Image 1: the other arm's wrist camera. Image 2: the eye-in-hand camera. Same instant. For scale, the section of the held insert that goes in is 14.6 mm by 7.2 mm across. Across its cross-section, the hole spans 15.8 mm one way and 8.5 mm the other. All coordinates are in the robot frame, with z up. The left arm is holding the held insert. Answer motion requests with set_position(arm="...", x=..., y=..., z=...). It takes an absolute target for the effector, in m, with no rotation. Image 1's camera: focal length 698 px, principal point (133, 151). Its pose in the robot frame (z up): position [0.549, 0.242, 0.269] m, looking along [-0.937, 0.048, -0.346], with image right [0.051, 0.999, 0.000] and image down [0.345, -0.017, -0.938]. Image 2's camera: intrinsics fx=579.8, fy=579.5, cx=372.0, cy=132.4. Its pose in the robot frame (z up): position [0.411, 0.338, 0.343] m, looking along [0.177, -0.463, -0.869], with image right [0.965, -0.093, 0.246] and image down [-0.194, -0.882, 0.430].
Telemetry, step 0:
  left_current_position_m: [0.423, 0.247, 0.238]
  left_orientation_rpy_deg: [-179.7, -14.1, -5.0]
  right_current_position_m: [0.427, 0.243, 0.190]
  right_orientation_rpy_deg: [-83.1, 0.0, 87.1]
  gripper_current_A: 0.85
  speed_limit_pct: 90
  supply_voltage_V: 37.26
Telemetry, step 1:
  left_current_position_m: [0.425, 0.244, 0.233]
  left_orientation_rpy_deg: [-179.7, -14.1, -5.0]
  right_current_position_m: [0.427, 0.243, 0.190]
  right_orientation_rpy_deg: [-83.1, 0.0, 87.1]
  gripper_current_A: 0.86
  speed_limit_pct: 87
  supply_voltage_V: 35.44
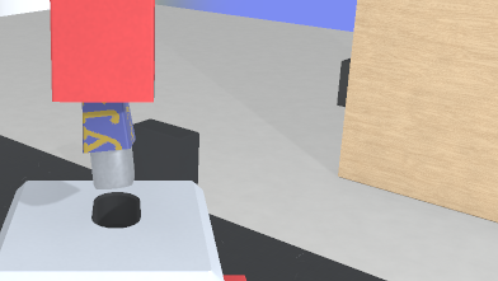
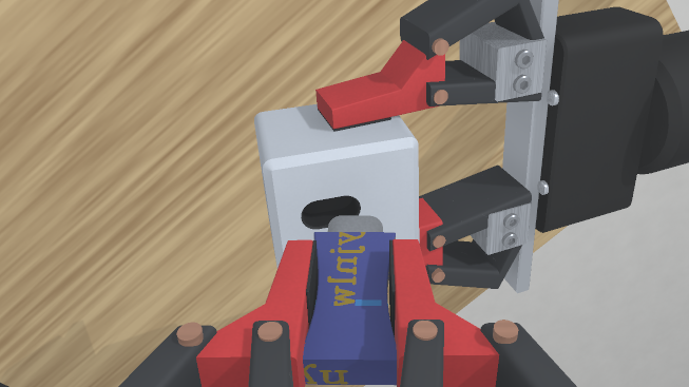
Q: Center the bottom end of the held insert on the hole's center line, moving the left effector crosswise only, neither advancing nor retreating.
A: set_position(arm="left", x=0.420, y=0.244, z=0.233)
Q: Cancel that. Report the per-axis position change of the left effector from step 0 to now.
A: [0.002, -0.003, -0.005]
